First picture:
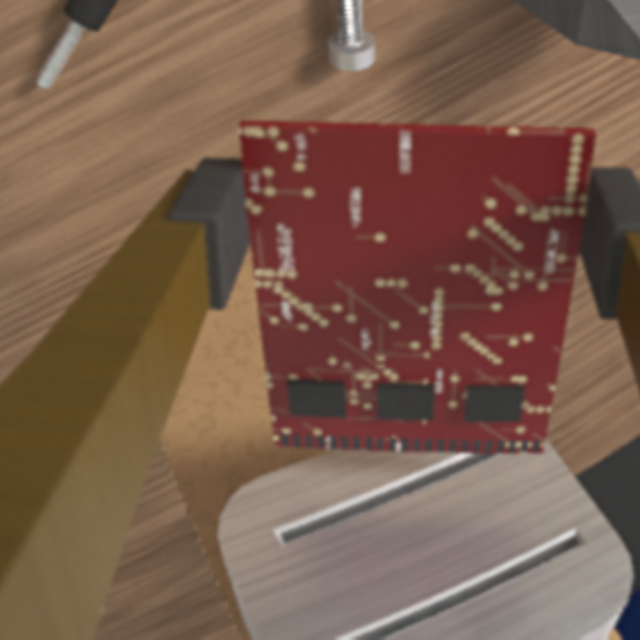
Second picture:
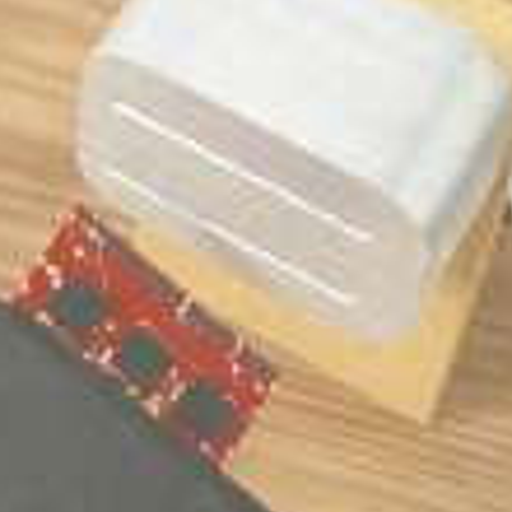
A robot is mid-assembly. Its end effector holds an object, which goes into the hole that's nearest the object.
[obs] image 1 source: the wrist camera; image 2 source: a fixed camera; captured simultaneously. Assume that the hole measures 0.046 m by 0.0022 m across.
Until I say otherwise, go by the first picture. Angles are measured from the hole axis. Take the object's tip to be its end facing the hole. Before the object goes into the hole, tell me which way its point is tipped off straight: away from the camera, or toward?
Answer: Toward
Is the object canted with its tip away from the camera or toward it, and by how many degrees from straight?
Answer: Tip toward the camera, 6°
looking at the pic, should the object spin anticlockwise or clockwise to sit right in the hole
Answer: anticlockwise
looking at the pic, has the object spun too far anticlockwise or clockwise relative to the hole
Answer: clockwise
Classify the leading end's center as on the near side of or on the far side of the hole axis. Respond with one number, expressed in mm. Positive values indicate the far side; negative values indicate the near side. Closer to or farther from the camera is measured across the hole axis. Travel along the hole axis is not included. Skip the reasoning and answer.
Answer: +0.4
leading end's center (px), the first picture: (408, 449)
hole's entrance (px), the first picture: (399, 489)
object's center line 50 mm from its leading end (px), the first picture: (415, 220)
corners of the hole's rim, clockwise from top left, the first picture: (279, 531), (507, 437), (513, 445), (283, 541)
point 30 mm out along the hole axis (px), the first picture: (401, 394)
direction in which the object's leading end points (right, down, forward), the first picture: [0.00, 0.86, 0.51]
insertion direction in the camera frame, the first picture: [0.00, 0.81, 0.59]
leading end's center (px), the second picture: (181, 289)
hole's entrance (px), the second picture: (227, 233)
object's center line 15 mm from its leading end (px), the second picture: (132, 362)
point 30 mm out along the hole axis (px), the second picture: (137, 374)
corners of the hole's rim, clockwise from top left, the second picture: (108, 165), (349, 295), (348, 301), (108, 171)
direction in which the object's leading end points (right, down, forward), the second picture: [0.55, -0.75, 0.37]
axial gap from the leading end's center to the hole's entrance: 13.2 mm
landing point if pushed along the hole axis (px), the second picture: (220, 228)
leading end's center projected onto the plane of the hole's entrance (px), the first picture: (407, 487)
